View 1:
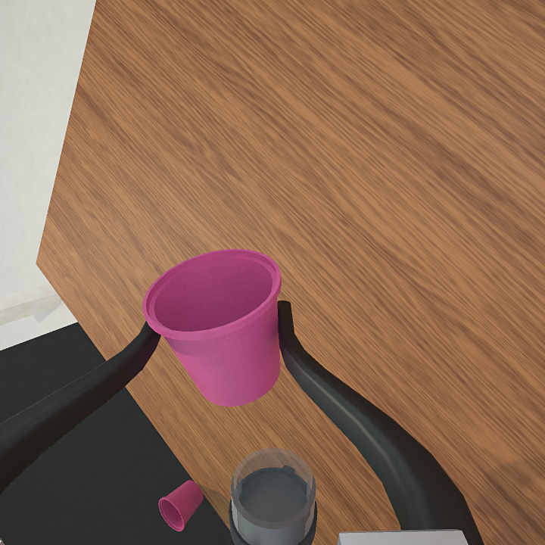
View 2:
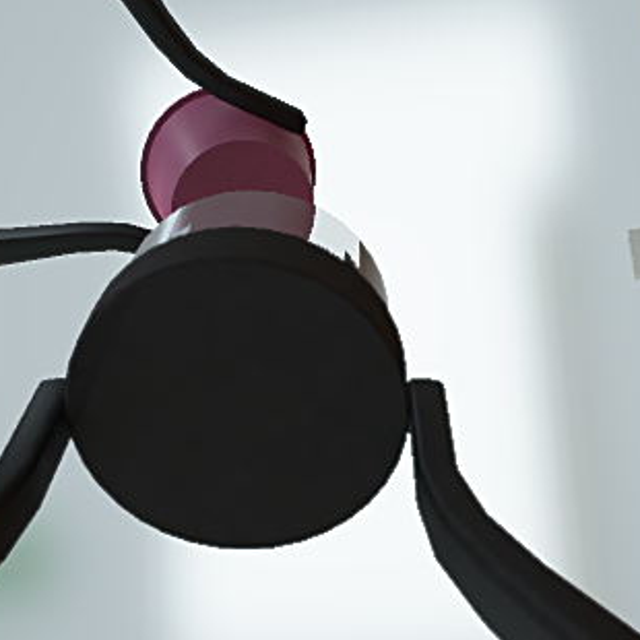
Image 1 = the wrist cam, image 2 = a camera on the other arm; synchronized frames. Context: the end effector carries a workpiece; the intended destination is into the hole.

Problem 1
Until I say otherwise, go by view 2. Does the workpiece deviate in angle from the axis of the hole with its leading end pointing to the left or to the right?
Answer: Right
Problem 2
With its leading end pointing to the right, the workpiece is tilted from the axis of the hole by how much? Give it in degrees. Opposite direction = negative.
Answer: 9
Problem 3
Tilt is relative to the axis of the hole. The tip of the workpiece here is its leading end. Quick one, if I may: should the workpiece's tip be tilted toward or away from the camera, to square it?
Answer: Away
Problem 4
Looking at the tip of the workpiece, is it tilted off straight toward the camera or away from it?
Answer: Toward
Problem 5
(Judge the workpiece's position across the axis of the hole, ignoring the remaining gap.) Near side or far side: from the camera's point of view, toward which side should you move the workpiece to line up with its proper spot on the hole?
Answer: Near side
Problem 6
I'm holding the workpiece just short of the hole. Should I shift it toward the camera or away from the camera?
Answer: I should shift it toward the camera.
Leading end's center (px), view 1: (239, 370)
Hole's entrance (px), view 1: (273, 484)
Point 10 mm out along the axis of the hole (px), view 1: (273, 467)
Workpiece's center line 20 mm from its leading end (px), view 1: (224, 325)
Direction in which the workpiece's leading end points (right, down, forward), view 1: [0.17, 0.82, 0.55]
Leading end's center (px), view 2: (244, 211)
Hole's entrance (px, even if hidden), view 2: (256, 316)
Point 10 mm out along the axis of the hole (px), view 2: (262, 284)
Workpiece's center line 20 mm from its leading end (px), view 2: (235, 187)
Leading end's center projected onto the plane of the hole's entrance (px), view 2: (200, 379)
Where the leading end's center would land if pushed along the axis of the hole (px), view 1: (244, 491)
